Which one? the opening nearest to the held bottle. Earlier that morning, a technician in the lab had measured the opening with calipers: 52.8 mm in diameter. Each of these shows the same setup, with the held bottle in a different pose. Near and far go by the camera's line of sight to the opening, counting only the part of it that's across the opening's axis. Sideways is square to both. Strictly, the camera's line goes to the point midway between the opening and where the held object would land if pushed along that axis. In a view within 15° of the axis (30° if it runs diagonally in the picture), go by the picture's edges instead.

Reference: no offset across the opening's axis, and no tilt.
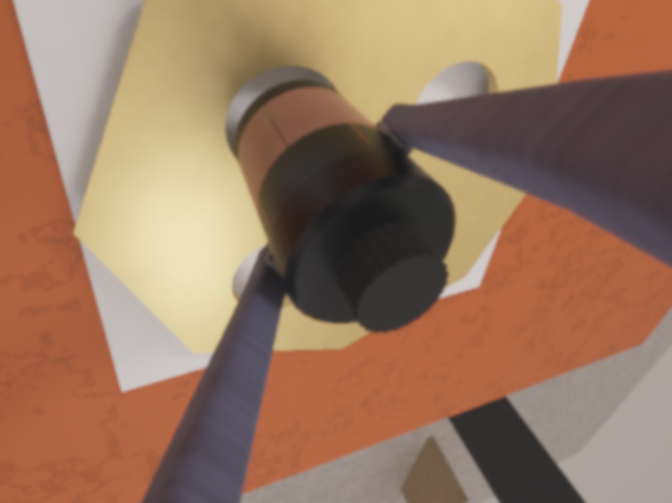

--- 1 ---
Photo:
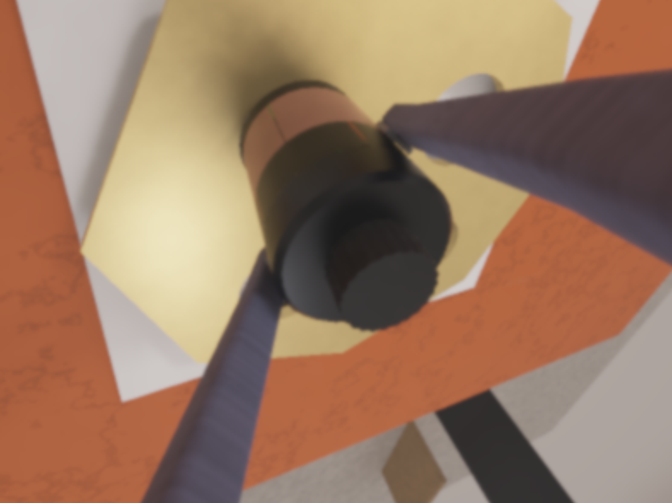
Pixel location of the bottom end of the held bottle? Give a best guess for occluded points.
(302, 138)

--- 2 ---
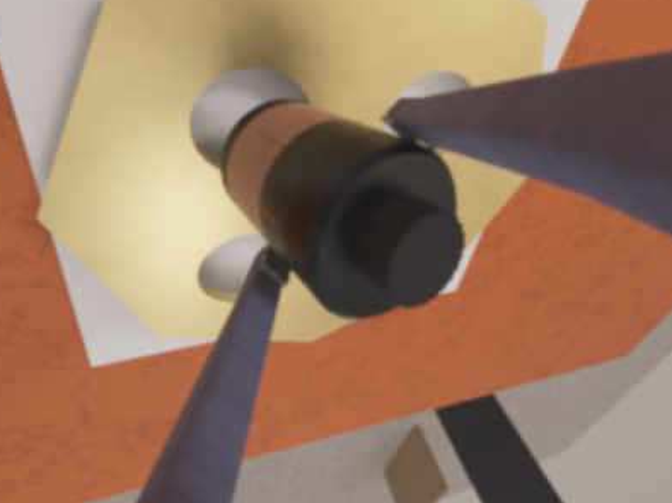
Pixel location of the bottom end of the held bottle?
(279, 159)

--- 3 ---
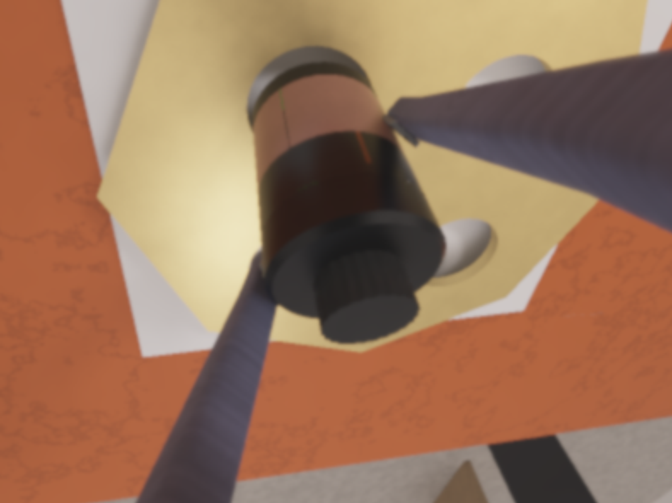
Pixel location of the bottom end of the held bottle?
(315, 115)

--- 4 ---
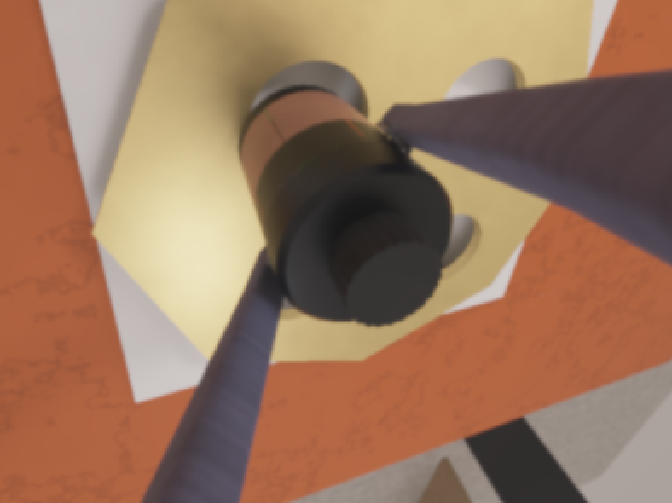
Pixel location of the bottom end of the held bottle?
(299, 142)

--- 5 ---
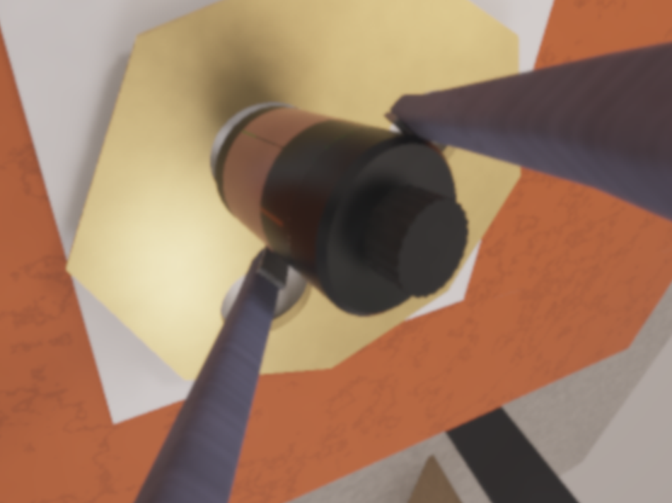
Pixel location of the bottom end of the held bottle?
(273, 166)
